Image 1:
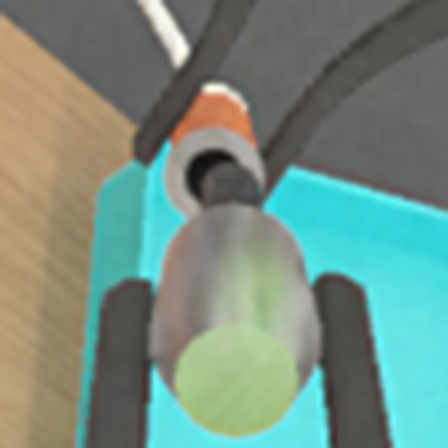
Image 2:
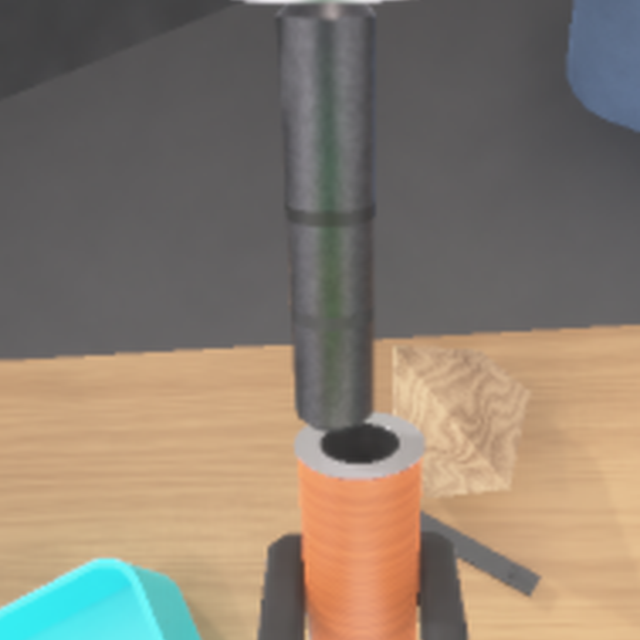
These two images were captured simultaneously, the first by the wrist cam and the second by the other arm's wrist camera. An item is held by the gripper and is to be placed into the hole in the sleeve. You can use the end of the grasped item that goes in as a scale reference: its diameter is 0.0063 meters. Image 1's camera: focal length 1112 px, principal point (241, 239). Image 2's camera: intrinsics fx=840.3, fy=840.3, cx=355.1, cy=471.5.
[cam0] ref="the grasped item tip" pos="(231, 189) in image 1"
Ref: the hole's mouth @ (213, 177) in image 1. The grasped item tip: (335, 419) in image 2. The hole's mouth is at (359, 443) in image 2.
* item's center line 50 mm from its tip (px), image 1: (236, 369)
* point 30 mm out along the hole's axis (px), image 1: (217, 252)
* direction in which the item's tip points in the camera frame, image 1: [-0.02, -0.28, 0.96]
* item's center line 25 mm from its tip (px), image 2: (327, 84)
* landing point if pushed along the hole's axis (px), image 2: (335, 446)
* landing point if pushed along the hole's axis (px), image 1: (230, 184)

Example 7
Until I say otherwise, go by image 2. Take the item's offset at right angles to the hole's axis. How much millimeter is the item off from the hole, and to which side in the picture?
2.0 mm to the left

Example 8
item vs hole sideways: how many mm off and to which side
2.0 mm, left

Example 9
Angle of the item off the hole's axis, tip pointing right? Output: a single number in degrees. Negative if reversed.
-1

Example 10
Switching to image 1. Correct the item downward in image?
No

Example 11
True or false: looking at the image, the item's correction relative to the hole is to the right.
False
